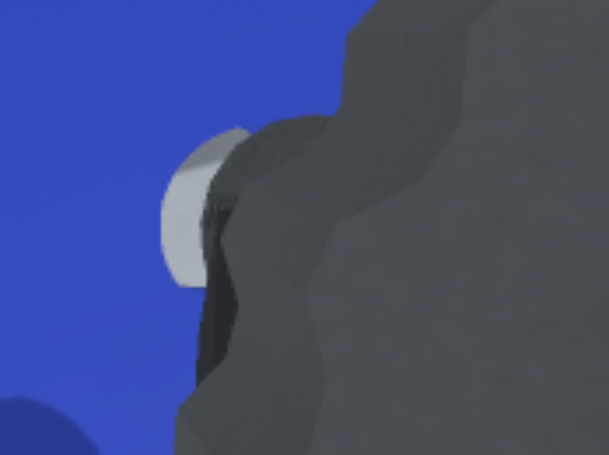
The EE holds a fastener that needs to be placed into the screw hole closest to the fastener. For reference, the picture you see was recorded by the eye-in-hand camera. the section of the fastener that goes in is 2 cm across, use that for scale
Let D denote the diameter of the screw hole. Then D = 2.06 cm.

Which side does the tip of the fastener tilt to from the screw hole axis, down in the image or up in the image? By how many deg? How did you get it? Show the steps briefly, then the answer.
Tip at [314, 231]
50 mm back along its center line: [467, 302]
If it were straight, that would be at [478, 287]
The difference has a component of 15.3 px down in the image
At about 16.55 px/mm, that's 15.3 / 16.55 = 0.9 mm
Its tail end leans asin(0.9 / 50) = 1° that way, so its tip points up in the image
Final answer: Up, 1 degree
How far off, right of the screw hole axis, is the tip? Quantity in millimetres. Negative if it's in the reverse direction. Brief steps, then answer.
Tip at [314, 231], screw hole at [259, 225]
Gap along the axis ≈ 42.6 mm
Pushed straight in, it lands at [233, 203]
Its miss has a component of 26.2 px left
Scale that way ≈ 9.63 px/mm
Offset = 26.2 / 9.63 = 2.7 mm
Final answer: -2.7
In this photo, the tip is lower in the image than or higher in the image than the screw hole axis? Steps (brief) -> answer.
Tip at [314, 231], screw hole at [259, 225]
Gap along the axis ≈ 42.6 mm
Pushed straight in, it lands at [233, 203]
Its miss has a component of 22.0 px up in the image
Scale that way ≈ 9.7 px/mm
Offset = 22.0 / 9.7 = 2.3 mm
Final answer: Higher
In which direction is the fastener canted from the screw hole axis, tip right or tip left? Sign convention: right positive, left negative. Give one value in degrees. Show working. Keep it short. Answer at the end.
Tip at [314, 231]
50 mm back along its center line: [467, 302]
If it were straight, that would be at [478, 287]
The difference has a component of 10.2 px left
At about 16.47 px/mm, that's 10.2 / 16.47 = 0.6 mm
Its tail end leans asin(0.6 / 50) = 1° that way, so its tip points right
Final answer: 1
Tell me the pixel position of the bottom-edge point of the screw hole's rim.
[257, 324]
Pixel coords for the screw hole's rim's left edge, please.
[160, 225]
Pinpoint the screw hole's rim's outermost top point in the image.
[261, 125]
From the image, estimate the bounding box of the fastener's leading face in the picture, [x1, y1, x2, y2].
[207, 123, 421, 337]
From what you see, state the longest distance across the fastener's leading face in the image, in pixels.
219 px
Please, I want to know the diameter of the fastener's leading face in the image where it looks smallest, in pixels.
211 px
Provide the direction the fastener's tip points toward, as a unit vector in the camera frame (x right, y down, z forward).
[-0.02, -0.17, 0.99]
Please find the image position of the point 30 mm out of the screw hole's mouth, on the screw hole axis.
[316, 247]
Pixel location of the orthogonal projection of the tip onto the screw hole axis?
[346, 258]
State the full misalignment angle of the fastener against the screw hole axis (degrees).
1 degree
